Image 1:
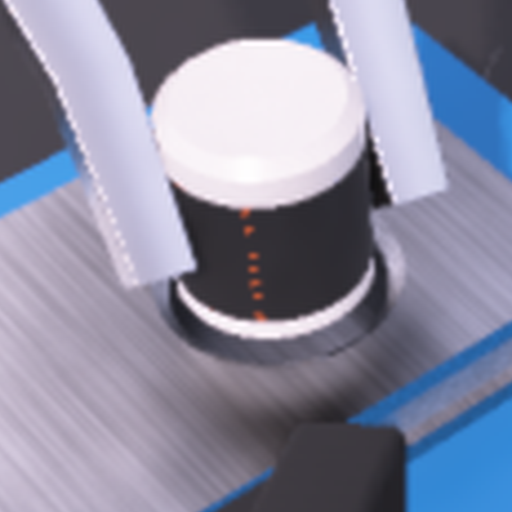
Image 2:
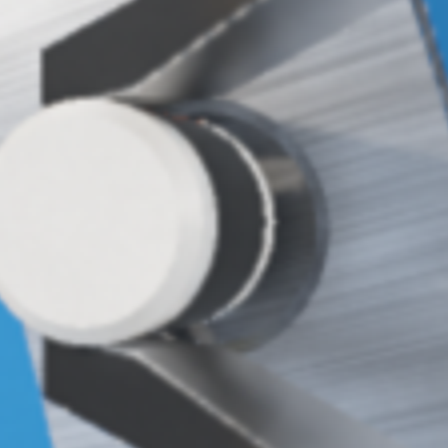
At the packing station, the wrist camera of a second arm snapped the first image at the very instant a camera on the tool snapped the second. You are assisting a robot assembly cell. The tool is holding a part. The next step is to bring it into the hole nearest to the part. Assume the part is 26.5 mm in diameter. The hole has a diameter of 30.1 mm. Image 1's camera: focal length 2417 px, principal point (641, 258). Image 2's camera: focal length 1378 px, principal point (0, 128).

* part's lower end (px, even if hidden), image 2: (175, 221)
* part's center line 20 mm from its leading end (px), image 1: (265, 167)
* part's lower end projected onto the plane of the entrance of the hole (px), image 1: (278, 286)
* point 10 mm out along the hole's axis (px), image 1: (272, 222)
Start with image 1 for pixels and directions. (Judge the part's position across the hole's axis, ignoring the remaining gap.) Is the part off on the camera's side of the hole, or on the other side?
the camera's side
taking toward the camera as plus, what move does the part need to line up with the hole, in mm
-2.3 mm
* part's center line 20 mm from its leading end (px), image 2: (119, 221)
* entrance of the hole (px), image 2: (196, 228)
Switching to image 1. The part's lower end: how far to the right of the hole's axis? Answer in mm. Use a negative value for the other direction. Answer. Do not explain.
-0.2
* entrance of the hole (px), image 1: (278, 274)
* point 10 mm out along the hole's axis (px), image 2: (171, 228)
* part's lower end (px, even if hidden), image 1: (277, 275)
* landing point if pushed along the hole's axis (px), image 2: (180, 221)
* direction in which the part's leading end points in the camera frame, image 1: [-0.03, 0.70, 0.71]
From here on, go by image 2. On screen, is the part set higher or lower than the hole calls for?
higher
